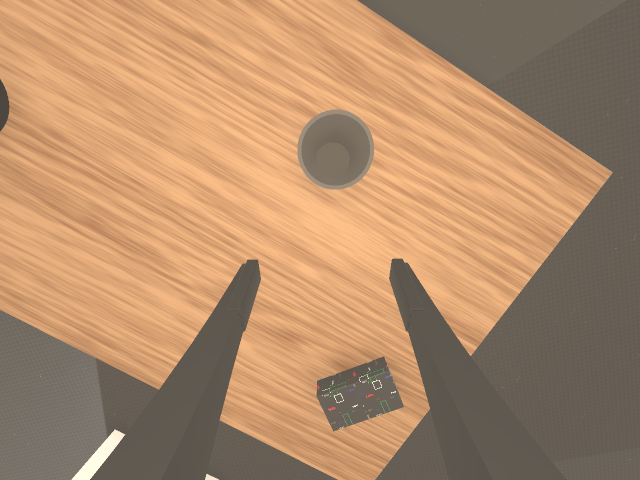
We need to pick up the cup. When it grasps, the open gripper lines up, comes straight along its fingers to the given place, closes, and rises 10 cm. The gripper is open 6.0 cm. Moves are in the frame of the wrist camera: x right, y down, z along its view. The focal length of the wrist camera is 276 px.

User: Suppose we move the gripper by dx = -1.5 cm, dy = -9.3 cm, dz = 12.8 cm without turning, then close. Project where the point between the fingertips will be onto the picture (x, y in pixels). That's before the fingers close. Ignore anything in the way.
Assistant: (305, 153)

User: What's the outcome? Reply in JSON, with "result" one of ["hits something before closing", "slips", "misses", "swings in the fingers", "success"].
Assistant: {"result": "success"}

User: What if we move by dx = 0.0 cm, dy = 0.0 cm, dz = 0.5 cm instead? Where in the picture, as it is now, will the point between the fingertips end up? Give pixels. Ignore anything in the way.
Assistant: (324, 268)

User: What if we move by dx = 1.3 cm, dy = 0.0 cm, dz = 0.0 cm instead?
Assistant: (351, 269)

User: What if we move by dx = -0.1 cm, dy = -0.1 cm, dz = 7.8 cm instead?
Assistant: (321, 256)

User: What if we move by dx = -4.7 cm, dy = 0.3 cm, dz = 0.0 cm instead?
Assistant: (223, 276)
